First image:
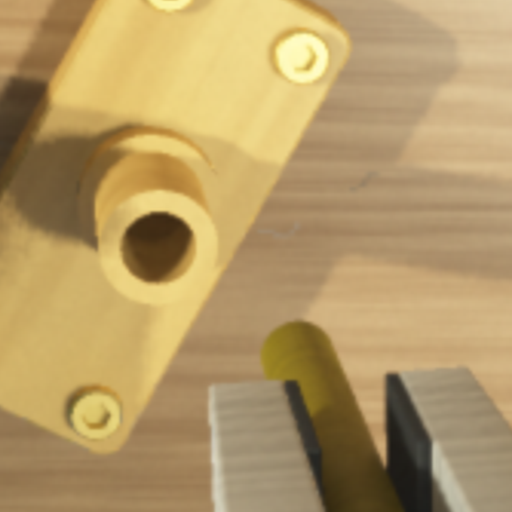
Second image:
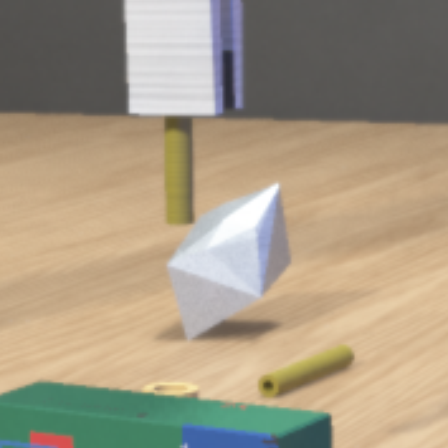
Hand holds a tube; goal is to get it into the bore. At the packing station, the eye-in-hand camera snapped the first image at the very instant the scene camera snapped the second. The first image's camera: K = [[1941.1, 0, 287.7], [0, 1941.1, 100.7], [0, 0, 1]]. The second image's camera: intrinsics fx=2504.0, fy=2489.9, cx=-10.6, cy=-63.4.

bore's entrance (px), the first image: (158, 248)
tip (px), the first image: (297, 355)
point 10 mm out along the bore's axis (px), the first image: (163, 275)
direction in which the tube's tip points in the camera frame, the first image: [-0.13, -0.23, 0.97]
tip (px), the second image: (180, 223)
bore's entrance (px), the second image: (170, 388)
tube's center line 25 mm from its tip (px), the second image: (178, 121)
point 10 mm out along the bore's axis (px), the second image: (170, 347)
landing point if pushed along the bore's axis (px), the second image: (183, 379)
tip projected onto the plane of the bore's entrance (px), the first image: (254, 236)

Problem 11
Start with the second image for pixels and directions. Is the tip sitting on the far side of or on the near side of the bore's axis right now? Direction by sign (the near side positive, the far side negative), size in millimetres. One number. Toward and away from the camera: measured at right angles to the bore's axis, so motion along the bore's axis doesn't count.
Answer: -10.5

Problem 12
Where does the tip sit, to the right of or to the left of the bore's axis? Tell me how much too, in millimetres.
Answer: right, 3.1 mm

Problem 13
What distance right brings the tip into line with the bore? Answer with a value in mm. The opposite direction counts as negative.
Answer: -3.1
